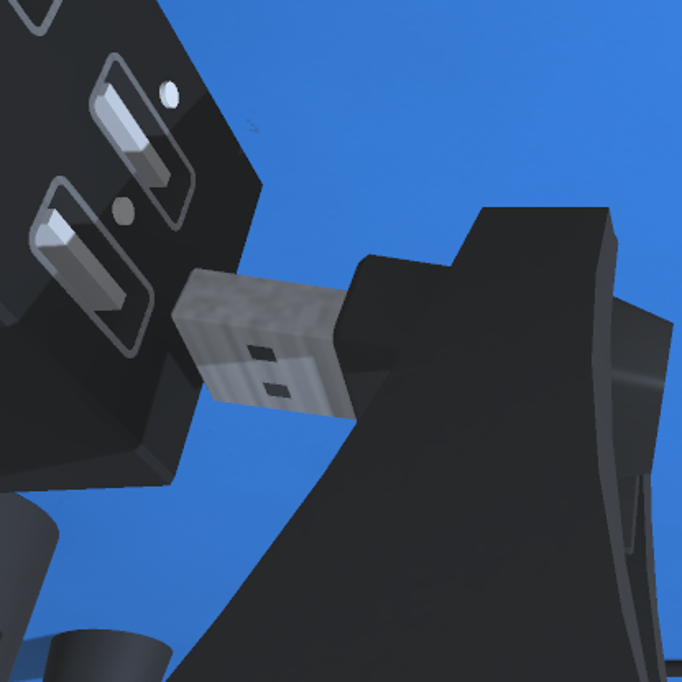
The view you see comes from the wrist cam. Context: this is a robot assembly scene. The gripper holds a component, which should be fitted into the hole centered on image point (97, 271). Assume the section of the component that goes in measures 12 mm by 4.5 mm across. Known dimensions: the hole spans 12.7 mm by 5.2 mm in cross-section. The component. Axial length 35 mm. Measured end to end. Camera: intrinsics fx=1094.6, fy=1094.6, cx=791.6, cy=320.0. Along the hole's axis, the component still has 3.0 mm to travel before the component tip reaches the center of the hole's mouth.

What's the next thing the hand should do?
Tilt the component's back end 10.9° up in the image and 3.6° closer to the camera, pivoting on its tip. Shift the component 0.50 cm up in the image and 0.78 cm closer to the camera. Then push it straight in.
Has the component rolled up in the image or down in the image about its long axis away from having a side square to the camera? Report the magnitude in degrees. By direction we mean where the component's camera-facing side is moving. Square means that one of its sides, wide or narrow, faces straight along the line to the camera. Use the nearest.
Up, 30.5°
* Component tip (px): (202, 336)
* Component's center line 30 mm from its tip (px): (597, 392)
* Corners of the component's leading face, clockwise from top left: (192, 265), (232, 354), (211, 401), (167, 315)
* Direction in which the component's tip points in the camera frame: [-0.98, -0.15, -0.10]
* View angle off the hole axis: 59.7°
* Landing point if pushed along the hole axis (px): (162, 338)
